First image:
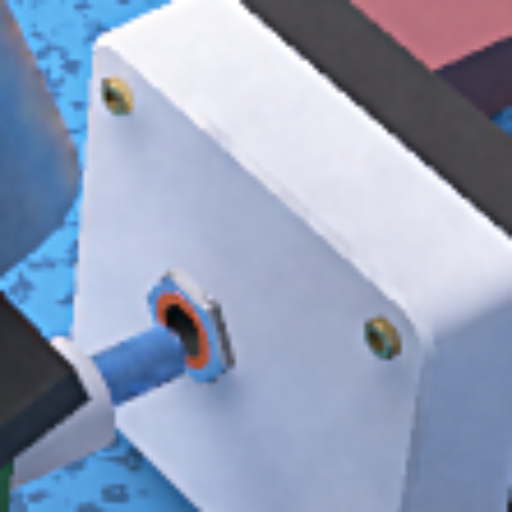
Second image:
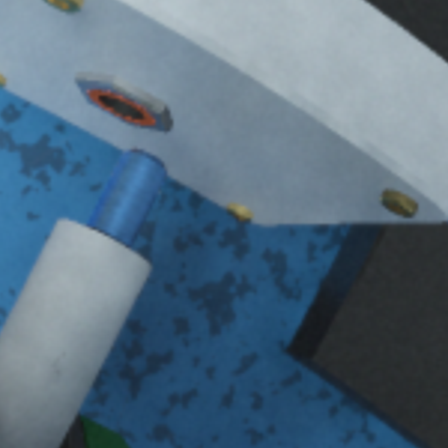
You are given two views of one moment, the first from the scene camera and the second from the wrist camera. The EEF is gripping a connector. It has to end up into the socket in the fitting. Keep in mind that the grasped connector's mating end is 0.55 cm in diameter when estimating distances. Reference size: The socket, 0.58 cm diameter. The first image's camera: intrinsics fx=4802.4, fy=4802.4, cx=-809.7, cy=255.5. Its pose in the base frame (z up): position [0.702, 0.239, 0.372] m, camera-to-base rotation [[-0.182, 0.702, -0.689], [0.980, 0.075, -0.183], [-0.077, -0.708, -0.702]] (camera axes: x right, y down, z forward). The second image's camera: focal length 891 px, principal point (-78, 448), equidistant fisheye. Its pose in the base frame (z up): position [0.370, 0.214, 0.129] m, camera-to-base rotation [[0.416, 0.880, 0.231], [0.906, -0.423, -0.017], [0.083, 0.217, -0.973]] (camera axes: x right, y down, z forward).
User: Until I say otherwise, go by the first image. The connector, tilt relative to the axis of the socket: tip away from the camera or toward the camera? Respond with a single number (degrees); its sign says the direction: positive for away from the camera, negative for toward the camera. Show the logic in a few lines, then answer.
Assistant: Tip at (174, 348)
10 mm back along its center line: (88, 388)
If it were straight, that would be at (90, 390)
The difference has a component of 0.7 px away from the camera
At about 4.74 px/mm, that's 0.7 / 4.74 = 0.1 mm
Its tail end leans asin(0.1 / 10) = 1° that way, so its tip points toward the camera
=> -1

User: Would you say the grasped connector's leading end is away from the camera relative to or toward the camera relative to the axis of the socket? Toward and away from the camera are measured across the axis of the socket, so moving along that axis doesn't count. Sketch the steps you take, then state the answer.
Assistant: The first image: tip at (174, 348), socket at (183, 330)
The second image: tip at (148, 157), socket at (121, 107)
Let g be the gap along the axis, d the offset away from the first image's camera, and s the offset downward in the first image
s ≈ 1.2 mm
In the first image it looks 1.5 mm out along the axis: 0.88 g + 0.47 d = 1.5
In the second image it looks 4.9 mm across the axis (right is positive): -0.74 d + 0.67 s = 4.9
Solving: g = 4.7 mm, d = -5.5 mm
=> toward
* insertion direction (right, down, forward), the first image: [0.87, -0.40, 0.30]
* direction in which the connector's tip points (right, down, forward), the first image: [0.88, -0.38, 0.29]
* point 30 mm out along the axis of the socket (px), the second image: (9, 343)
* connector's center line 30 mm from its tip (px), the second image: (25, 398)
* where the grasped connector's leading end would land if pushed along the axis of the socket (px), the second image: (165, 121)
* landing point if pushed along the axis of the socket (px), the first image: (213, 328)
